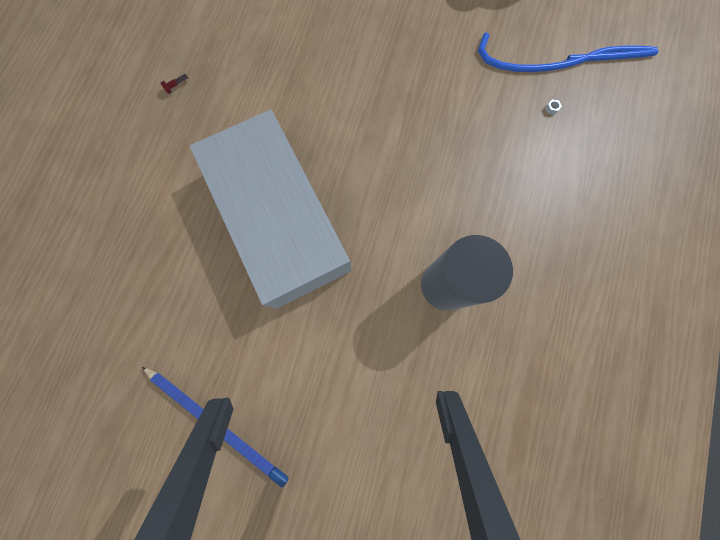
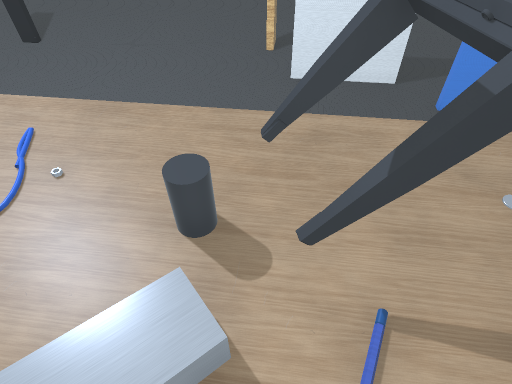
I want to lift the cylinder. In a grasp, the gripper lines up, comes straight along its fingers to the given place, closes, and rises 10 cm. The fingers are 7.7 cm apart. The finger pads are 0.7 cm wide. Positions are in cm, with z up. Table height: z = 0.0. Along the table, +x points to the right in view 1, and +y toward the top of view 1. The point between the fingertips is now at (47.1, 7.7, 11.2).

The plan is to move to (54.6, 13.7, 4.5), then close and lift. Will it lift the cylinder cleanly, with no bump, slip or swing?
Yes.
